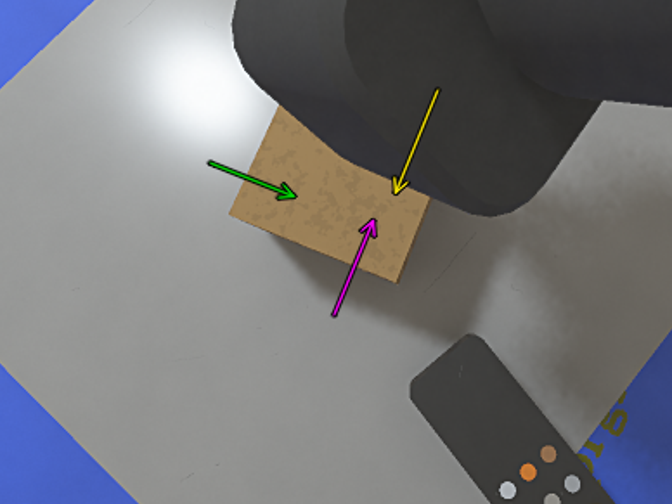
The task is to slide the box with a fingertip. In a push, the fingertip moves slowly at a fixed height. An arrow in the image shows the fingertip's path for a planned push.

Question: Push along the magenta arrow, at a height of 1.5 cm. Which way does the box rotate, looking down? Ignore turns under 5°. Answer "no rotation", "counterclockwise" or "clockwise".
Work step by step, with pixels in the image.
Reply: The push goes from (334, 315) to (373, 220).
In the image, it goes mostly up.
The center of mass is at (348, 192). Projected to the push's height, it's at (352, 197).
The push's line passes right of the center of mass.
Pushing up, right of the center of mass, turns it counterclockwise.
Answer: counterclockwise
